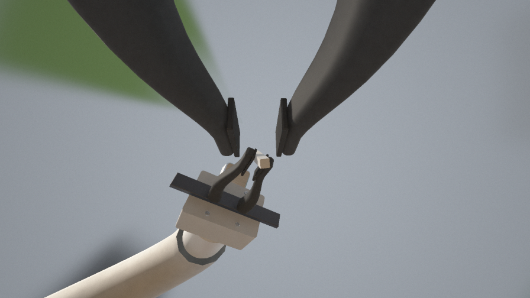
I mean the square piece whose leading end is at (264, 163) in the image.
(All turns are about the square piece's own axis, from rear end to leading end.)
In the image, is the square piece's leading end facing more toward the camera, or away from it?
toward

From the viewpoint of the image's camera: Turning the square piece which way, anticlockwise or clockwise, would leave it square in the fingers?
clockwise
